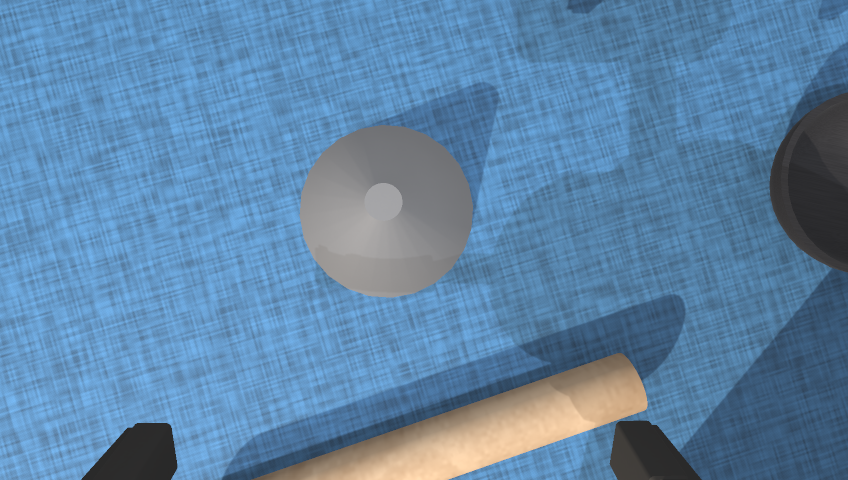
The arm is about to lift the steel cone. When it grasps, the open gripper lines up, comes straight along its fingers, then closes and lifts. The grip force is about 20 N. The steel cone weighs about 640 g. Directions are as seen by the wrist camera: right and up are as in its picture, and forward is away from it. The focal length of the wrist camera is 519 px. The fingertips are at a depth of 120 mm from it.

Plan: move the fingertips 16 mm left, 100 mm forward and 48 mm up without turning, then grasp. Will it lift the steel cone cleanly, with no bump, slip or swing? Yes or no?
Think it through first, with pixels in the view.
Open fingertips: (250, 237) and (488, 239)
Their height above the table: 22 mm
Way in: clear.
The fingers overlap it by 10 mm from their tips.
They meet a corner or a slope.
That's too steep for friction to hold.
Answer: No
